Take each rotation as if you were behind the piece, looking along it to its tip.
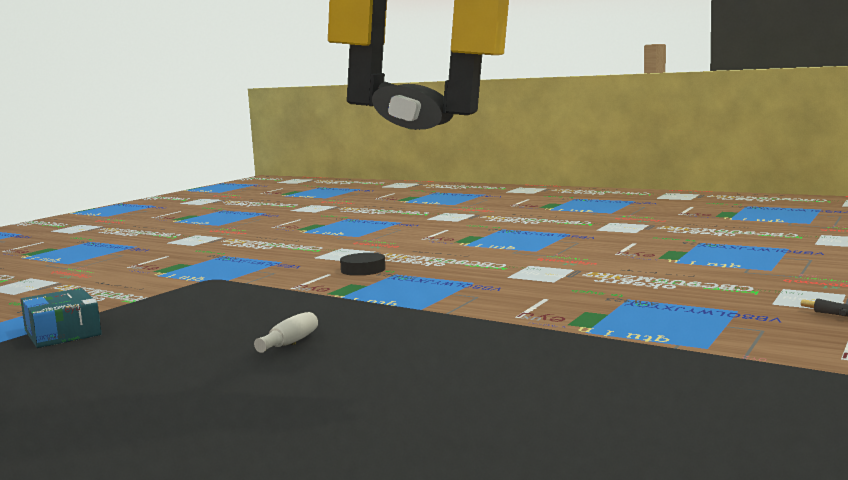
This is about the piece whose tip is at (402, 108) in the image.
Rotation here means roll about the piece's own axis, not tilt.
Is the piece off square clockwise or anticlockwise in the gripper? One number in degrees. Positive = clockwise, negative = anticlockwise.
-12

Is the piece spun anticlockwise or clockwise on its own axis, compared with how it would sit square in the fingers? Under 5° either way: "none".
anticlockwise
